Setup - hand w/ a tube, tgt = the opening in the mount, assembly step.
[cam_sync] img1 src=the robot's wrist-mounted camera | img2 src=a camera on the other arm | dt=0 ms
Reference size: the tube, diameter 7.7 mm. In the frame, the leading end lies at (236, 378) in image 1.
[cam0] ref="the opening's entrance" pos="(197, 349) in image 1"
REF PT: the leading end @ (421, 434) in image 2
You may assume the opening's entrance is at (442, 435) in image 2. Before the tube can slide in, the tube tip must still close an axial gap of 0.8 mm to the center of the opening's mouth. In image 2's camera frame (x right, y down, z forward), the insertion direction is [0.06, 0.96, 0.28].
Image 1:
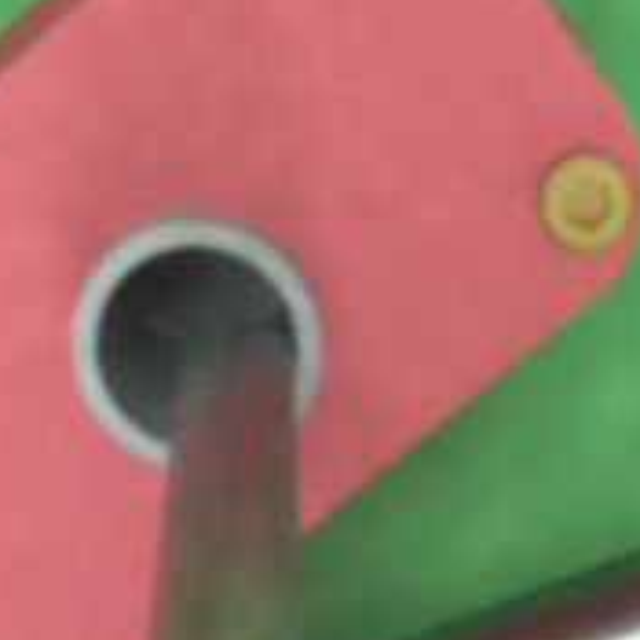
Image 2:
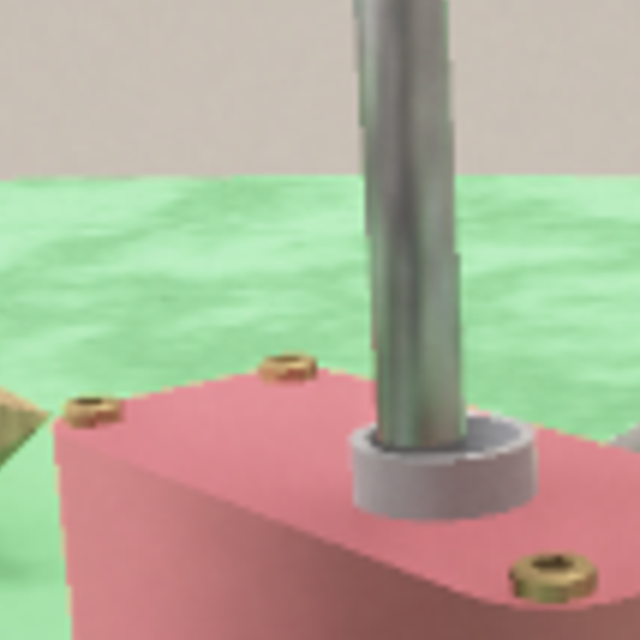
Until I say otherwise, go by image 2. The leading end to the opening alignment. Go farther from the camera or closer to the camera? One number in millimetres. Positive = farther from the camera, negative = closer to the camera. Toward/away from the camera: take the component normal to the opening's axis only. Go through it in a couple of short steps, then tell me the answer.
Image 2: leading end at (421, 434), opening at (442, 435)
Image 1: leading end at (236, 378), opening at (197, 349)
Let g be the gap along the axis, d the offset away from image 2's camera, and s the offset to the right in image 2
s ≈ -1.8 mm
In image 2 it looks 0.1 mm out along the axis: 0.97 g + 0.26 d = 0.1
In image 1 it looks 2.8 mm across the axis (right is positive): -0.99 d - 0.16 s = 2.8
Solving: g = 0.8 mm, d = -2.5 mm
So: 2.5
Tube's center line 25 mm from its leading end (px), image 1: (232, 480)
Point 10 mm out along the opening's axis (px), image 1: (193, 385)
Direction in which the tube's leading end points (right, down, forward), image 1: [-0.06, -0.45, 0.89]
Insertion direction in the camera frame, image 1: [-0.06, -0.45, 0.89]
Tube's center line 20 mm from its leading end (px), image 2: (410, 201)
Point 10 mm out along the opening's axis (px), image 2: (437, 321)
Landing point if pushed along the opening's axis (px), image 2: (422, 443)
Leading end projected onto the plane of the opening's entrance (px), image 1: (236, 375)
